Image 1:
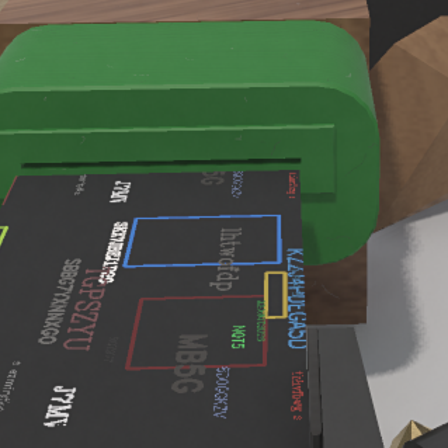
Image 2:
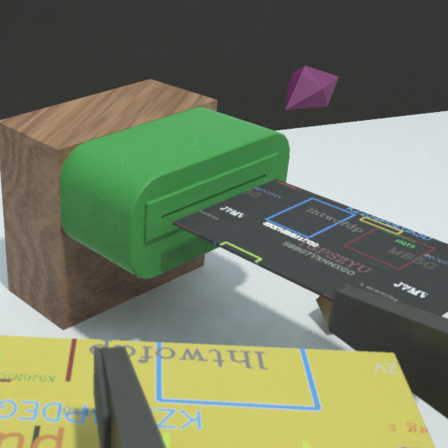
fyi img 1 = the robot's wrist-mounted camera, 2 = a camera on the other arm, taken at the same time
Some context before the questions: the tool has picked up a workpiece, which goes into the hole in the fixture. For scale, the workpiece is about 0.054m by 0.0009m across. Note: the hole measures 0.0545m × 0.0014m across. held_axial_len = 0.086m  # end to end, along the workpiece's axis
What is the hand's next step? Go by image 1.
It's lined up and straight, so slide it straight in.
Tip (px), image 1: [158, 174]
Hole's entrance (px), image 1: [161, 163]
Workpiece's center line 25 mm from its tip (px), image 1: [144, 235]
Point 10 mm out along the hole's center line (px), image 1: [156, 186]
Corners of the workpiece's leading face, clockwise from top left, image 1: [23, 175], [292, 169], [292, 173], [24, 179]
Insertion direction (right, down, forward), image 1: [-0.03, -0.45, 0.89]
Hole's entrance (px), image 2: [216, 195]
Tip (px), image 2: [226, 200]
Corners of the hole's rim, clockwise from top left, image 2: [163, 215], [264, 174], [263, 177], [163, 218]
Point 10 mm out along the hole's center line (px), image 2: [237, 204]
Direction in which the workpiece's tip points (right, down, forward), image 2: [-0.60, -0.39, 0.70]
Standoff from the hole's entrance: 5 mm
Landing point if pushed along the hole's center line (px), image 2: [216, 195]
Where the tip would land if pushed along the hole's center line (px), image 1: [161, 163]
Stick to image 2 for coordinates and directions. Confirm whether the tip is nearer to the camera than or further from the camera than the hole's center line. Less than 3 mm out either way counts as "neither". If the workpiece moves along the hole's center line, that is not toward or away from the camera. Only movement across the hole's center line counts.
neither
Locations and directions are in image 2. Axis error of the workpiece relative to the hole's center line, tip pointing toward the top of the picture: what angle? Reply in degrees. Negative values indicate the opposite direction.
-0.2
